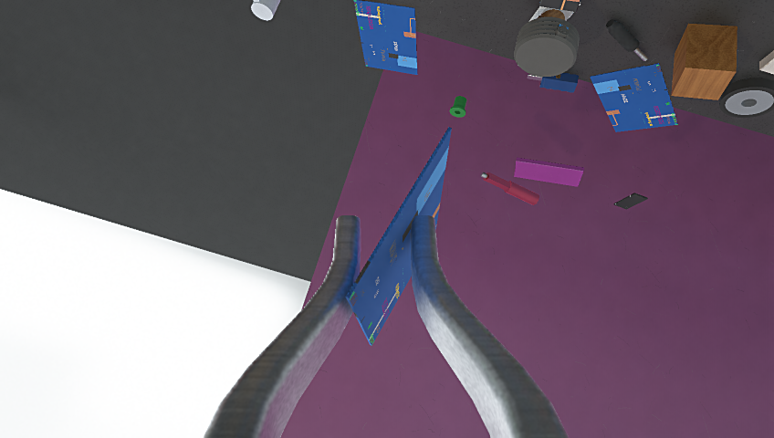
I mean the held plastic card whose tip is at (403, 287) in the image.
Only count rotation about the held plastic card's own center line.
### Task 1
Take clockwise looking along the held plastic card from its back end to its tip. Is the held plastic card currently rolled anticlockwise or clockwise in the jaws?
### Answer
clockwise
